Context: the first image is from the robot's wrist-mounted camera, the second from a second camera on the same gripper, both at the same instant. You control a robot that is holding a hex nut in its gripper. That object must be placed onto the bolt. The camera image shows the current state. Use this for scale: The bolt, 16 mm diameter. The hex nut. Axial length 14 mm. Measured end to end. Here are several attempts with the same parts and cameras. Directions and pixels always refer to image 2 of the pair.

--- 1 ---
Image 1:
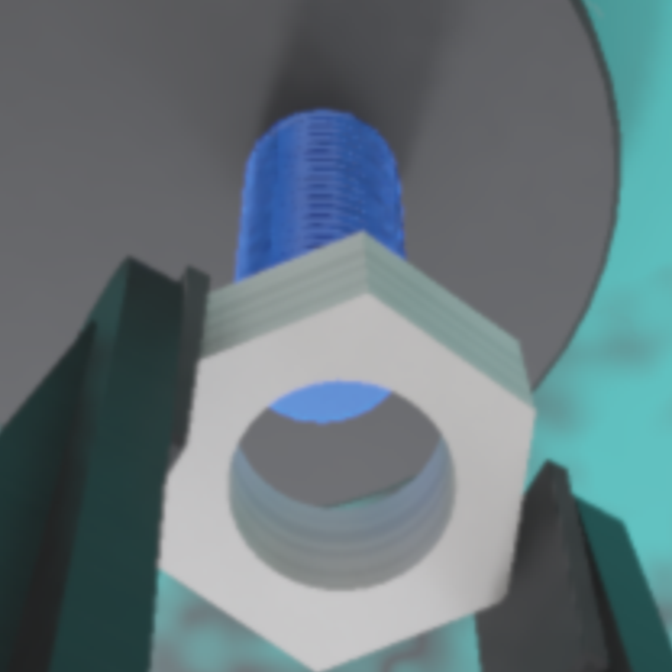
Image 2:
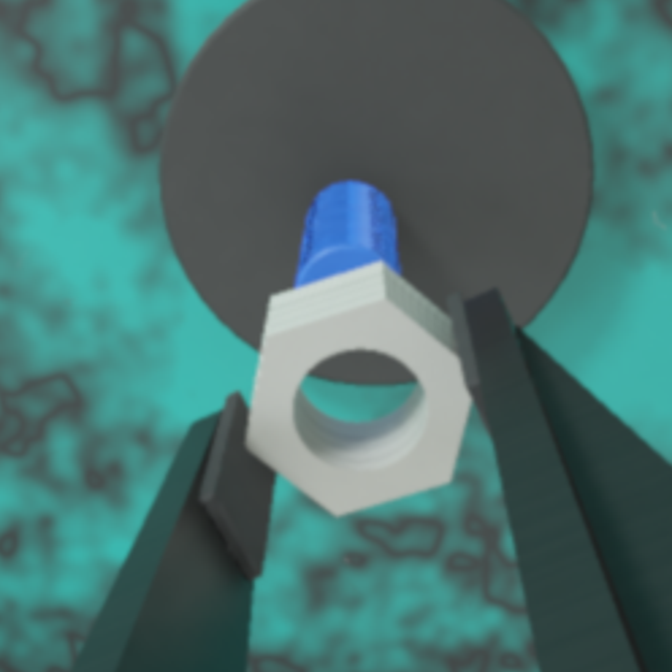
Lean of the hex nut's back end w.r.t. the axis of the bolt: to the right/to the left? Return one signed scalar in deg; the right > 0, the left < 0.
1
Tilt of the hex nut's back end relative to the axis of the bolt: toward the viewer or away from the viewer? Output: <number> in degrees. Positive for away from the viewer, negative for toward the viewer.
2
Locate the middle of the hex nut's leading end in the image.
(358, 366)
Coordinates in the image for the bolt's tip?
(348, 296)

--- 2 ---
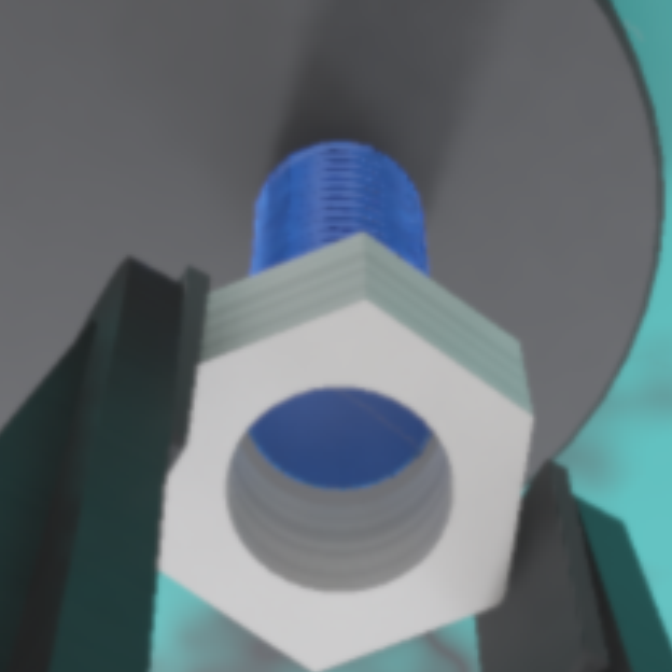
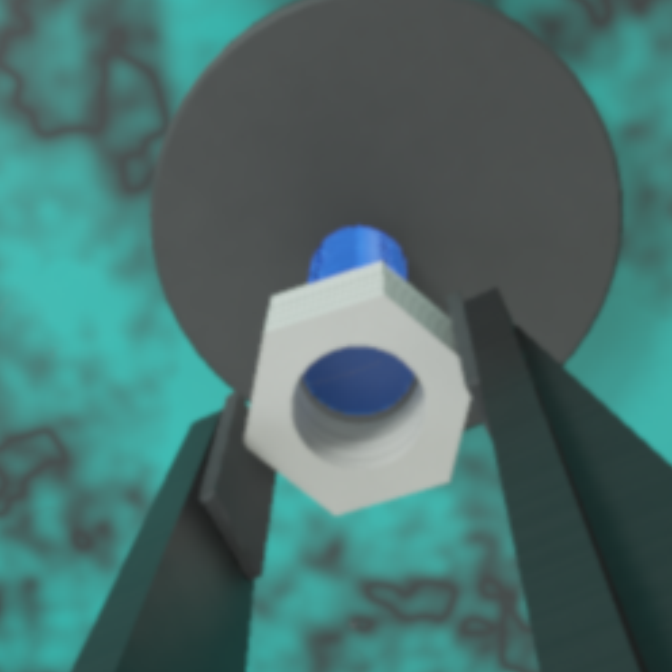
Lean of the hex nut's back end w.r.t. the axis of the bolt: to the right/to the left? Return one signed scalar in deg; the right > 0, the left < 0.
0
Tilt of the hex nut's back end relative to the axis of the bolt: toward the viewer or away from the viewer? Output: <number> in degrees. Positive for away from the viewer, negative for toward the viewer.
0
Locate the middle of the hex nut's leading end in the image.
(358, 366)
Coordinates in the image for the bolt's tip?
(358, 363)

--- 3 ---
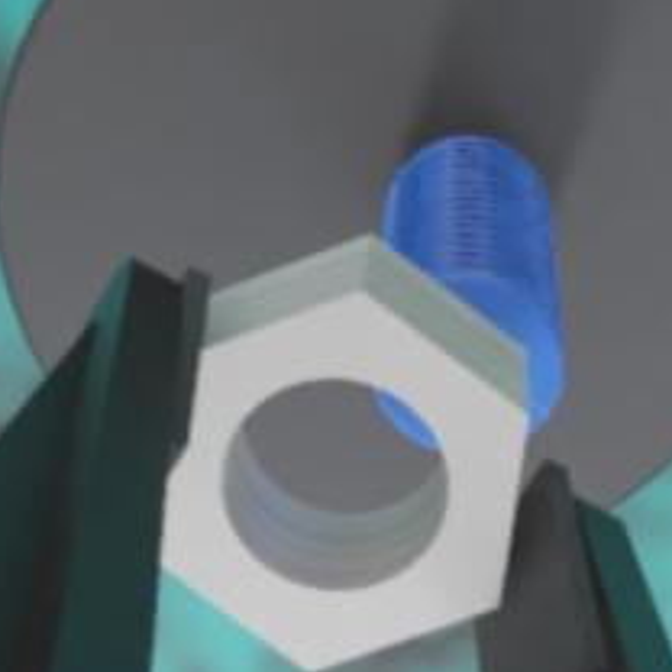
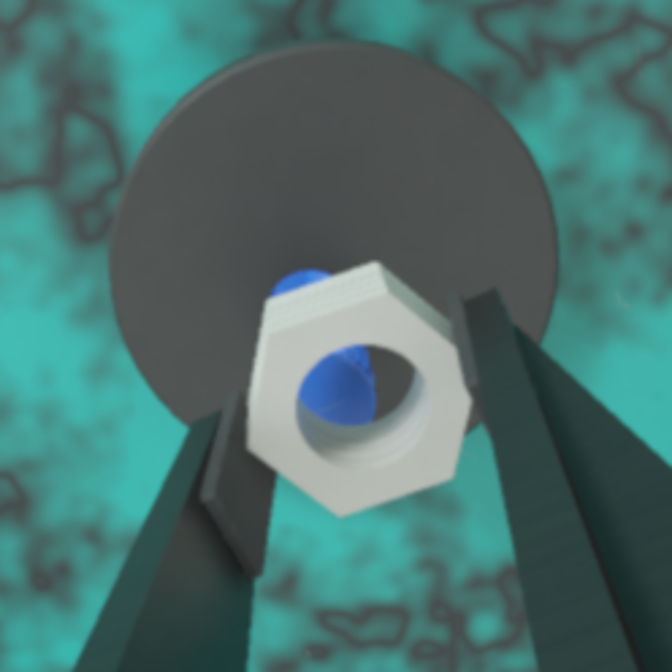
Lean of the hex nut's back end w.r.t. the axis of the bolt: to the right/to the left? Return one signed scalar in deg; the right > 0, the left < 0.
1
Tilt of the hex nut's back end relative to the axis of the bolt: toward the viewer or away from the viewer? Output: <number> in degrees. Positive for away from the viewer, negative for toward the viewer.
0
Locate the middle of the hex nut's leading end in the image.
(353, 368)
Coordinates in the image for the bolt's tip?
(320, 404)

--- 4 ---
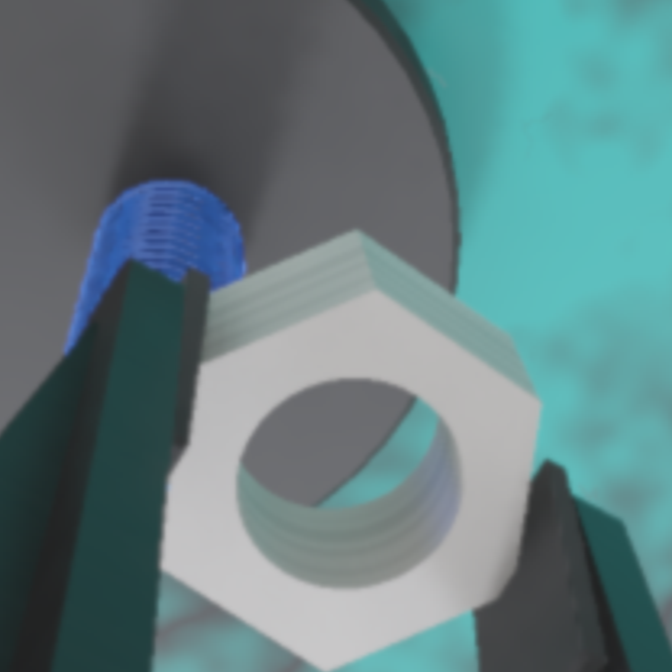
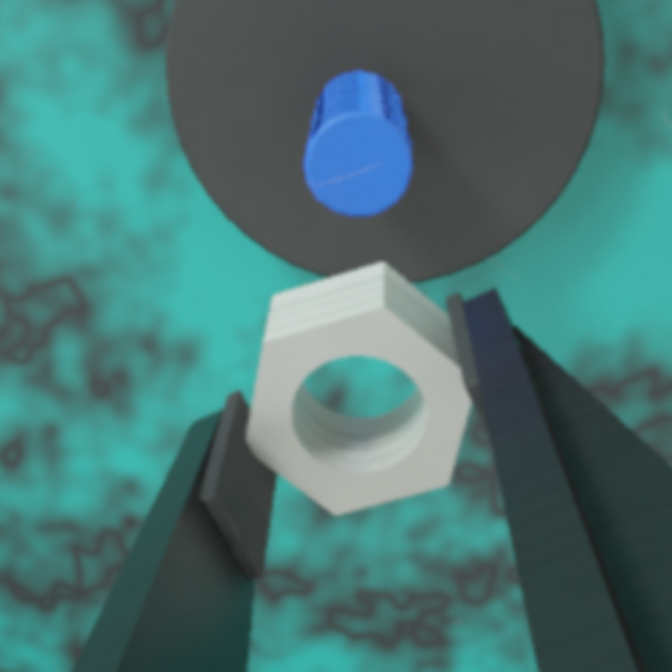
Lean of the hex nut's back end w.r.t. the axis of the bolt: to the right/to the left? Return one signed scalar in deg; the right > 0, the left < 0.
-1
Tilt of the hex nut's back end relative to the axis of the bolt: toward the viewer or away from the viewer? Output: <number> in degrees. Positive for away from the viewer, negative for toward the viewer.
5
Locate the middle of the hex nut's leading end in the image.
(360, 363)
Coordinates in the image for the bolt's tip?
(358, 165)
